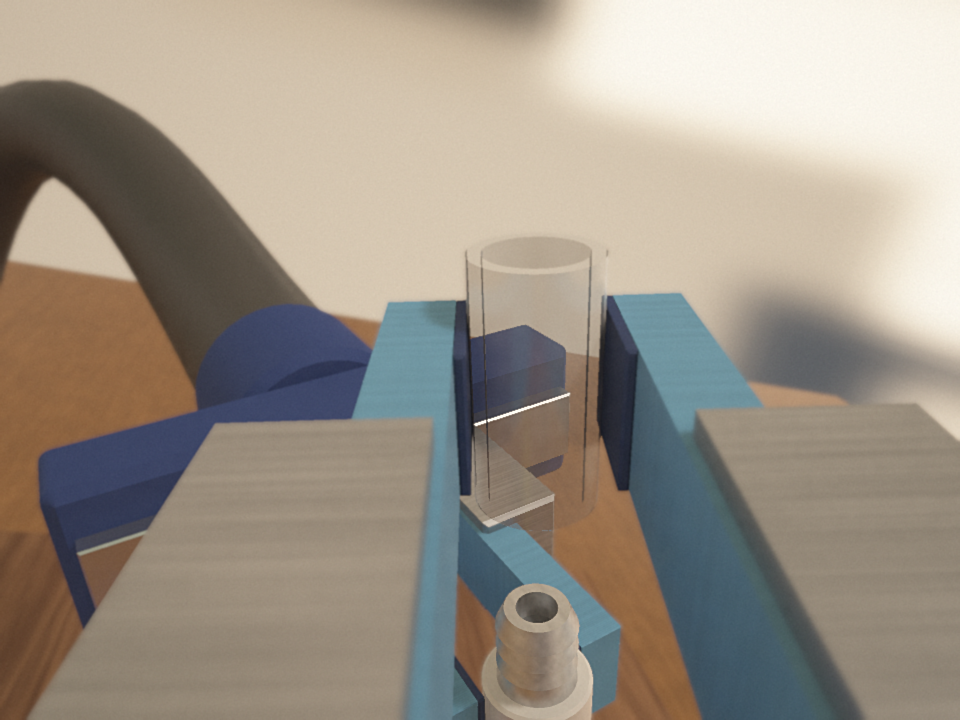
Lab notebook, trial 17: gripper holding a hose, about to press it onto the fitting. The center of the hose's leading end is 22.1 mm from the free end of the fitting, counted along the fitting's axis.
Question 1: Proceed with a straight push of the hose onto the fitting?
Yes. It's lined up and straight, so push it straight on.

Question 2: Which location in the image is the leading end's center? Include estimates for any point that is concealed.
[536, 493]

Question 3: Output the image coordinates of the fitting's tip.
[536, 607]

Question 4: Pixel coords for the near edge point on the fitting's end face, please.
[536, 632]

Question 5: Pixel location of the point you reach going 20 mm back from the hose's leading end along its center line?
[535, 371]

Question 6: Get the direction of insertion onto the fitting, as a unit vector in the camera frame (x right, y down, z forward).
[0.03, 0.91, 0.41]

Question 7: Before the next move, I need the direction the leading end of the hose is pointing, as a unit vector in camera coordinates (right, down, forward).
[0.03, 0.91, 0.41]

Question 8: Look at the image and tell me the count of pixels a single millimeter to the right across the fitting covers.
6.2

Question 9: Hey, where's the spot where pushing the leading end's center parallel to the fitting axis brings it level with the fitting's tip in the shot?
[536, 607]

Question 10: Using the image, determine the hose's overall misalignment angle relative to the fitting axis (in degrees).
0
